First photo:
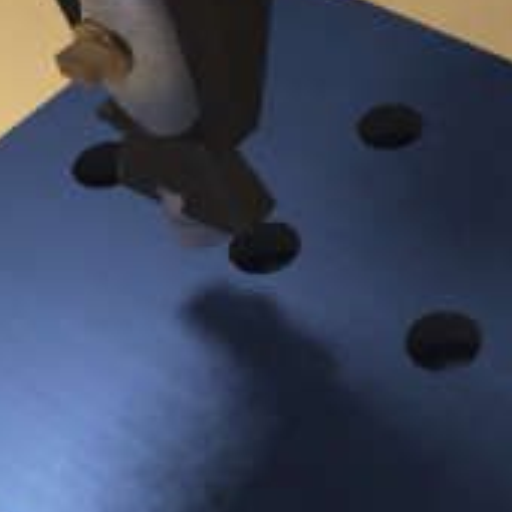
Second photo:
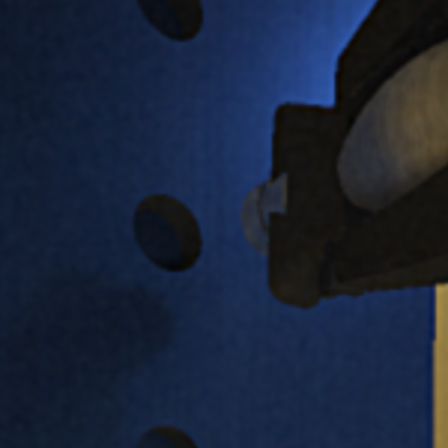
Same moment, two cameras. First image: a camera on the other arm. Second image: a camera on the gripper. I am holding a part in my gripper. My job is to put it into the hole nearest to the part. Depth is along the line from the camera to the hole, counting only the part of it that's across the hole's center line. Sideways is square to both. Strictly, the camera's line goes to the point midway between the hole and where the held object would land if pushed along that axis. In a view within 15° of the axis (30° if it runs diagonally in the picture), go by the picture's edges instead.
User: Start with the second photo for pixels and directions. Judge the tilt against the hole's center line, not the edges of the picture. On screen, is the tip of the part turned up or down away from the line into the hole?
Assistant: up
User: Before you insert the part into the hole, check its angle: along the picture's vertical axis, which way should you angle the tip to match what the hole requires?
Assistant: Down
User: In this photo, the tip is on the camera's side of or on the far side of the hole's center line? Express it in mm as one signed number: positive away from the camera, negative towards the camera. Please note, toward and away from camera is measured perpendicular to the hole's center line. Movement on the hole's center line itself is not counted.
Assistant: 6
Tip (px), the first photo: (206, 226)
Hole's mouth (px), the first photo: (264, 247)
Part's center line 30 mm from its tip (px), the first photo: (152, 54)
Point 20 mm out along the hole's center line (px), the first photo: (243, 148)
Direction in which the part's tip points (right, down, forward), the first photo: [0.10, 0.74, 0.67]
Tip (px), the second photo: (268, 223)
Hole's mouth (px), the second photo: (168, 233)
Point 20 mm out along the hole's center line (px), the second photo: (241, 176)
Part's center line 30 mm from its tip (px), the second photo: (428, 141)
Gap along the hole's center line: 12 mm
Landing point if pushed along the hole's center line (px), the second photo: (224, 252)
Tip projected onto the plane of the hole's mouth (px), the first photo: (221, 284)
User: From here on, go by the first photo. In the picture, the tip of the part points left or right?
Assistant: right
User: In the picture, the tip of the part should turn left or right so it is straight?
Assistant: left
